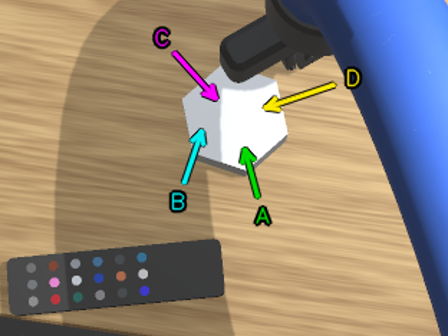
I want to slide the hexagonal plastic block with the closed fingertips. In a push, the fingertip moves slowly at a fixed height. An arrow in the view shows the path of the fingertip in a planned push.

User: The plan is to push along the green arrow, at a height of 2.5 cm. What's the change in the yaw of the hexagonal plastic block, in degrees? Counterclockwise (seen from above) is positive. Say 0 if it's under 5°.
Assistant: 0
